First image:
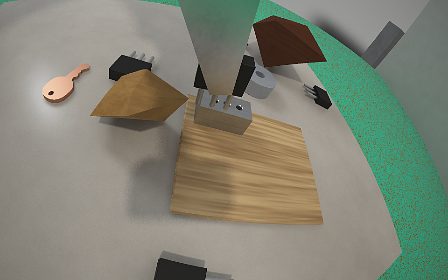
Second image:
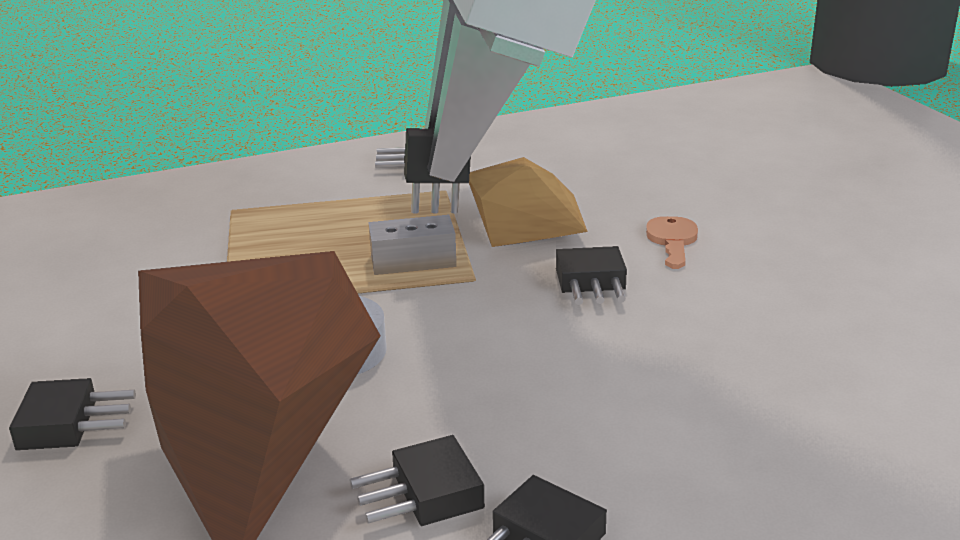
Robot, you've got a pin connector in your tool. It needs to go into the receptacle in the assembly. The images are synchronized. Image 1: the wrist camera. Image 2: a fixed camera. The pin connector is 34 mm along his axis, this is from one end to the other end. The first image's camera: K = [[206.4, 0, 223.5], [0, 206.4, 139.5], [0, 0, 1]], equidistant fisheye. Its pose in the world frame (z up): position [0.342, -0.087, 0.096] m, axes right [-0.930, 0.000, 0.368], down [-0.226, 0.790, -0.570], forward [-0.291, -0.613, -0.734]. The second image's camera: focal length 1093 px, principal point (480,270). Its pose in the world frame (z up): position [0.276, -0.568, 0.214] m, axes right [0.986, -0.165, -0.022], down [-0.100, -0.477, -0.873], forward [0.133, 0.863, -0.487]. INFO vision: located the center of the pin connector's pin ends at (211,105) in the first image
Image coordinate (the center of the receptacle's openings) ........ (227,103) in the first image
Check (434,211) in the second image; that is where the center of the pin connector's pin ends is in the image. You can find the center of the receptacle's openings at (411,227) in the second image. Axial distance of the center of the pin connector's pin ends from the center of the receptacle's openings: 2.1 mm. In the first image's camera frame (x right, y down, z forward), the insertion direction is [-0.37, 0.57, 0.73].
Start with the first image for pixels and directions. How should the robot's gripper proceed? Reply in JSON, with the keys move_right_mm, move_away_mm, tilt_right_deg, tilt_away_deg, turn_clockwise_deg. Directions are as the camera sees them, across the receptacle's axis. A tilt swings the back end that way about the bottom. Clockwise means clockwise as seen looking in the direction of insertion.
{"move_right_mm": 7.6, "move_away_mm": 10.5, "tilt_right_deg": 5, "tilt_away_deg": 4, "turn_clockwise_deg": 0}
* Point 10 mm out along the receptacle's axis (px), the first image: (233,92)
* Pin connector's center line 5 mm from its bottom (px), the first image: (213,99)
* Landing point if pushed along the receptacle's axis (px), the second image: (434,216)
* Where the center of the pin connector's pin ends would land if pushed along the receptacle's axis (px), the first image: (210,108)
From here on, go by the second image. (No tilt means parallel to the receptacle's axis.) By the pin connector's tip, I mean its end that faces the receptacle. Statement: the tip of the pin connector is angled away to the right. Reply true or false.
false
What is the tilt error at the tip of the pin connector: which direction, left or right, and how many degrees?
Left, 5°
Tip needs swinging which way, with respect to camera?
Away from the camera.
